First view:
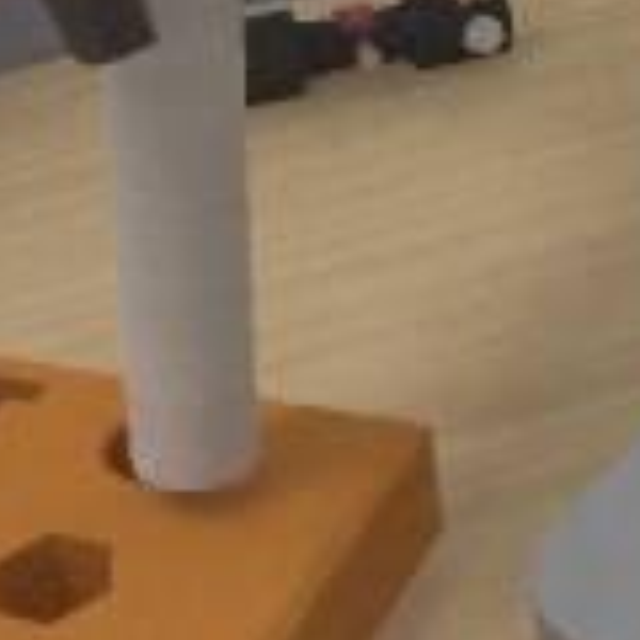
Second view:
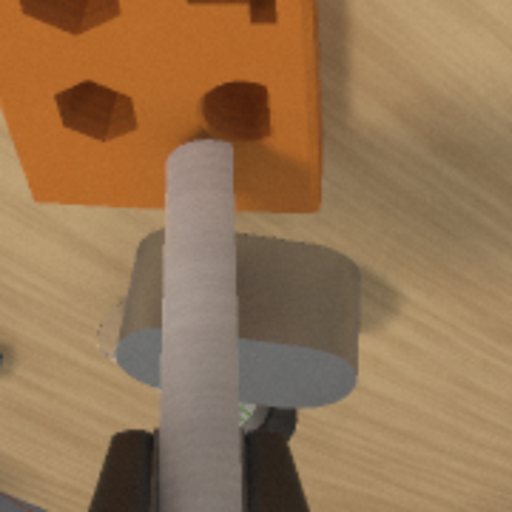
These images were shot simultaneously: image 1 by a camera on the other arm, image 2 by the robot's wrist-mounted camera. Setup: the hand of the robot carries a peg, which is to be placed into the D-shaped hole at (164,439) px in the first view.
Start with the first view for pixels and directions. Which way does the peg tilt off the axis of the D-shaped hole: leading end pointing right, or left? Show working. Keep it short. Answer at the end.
Leading end at (196, 456)
50 mm back along its center line: (170, 16)
If it were straight, that would be at (111, 35)
The difference has a component of 62.9 px right
At about 10.43 px/mm, that's 62.9 / 10.43 = 6.0 mm
Its rear end leans asin(6.0 / 50) = 7° that way, so its leading end points left
Final answer: Left
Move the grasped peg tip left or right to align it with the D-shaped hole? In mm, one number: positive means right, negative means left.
-3.1
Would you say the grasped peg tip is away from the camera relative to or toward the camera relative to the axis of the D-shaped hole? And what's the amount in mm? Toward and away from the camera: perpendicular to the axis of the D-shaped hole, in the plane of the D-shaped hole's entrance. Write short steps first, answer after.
The first view: leading end at (196, 456), D-shaped hole at (164, 439)
The second view: leading end at (207, 165), D-shaped hole at (244, 115)
Let g be the gap along the axis, d the offset away from the first view's camera, and s the offset to the right in the first view
s ≈ 3.1 mm
In the first view it looks -2.6 mm out along the axis: 0.83 g + 0.56 d = -2.6
In the second view it looks 9.3 mm out along the axis: 0.73 g - 0.49 d + 0.48 s = 9.3
Solving: g = 3.8 mm, d = -10.3 mm
Final answer: 10.3 mm toward
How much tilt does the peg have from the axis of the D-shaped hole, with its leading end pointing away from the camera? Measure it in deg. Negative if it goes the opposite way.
-3
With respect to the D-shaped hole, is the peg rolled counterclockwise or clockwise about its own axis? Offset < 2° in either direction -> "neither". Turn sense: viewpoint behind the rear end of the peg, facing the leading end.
Clockwise
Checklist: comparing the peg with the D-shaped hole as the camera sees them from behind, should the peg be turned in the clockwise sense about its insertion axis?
No
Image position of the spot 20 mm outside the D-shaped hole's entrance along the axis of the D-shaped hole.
(131, 290)
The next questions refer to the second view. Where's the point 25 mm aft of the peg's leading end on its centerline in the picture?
(208, 292)
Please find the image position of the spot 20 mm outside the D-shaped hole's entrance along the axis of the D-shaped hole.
(231, 210)
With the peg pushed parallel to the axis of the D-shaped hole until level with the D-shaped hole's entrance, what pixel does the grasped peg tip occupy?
(210, 148)
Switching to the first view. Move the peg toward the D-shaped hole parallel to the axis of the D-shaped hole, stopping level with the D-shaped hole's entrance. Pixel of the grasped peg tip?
(202, 484)
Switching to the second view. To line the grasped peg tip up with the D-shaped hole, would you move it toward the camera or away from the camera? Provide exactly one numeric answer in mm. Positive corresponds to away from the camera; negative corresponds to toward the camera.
-9.6
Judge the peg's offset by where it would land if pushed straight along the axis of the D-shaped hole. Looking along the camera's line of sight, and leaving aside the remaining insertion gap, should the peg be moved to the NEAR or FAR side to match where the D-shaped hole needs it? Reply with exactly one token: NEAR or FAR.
NEAR
